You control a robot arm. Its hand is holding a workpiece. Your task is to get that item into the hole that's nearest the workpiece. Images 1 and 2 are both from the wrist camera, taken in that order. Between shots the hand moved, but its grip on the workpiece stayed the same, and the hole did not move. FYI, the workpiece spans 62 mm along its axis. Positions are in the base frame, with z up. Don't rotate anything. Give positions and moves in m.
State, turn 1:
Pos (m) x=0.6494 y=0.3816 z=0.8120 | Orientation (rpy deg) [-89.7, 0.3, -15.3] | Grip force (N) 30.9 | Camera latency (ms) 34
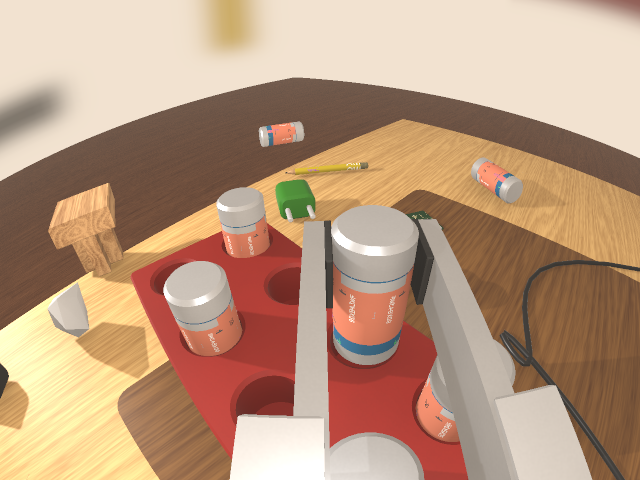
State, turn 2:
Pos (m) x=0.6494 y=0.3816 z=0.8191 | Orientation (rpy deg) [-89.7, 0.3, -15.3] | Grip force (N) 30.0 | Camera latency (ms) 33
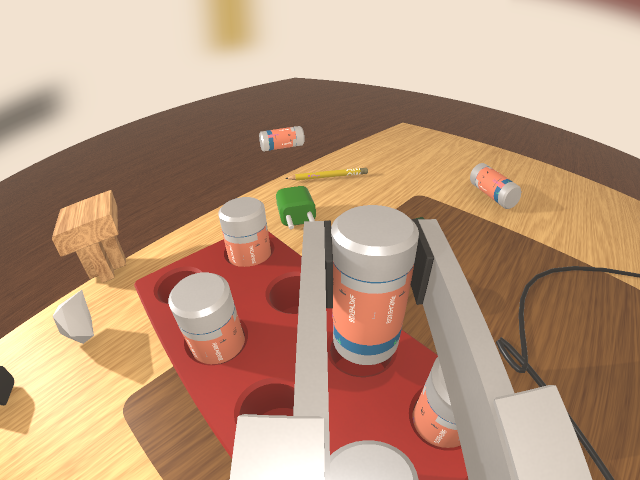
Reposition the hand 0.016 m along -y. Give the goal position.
x=0.6494 y=0.3656 z=0.8191
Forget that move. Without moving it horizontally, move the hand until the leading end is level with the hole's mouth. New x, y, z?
x=0.6494 y=0.3816 z=0.8081
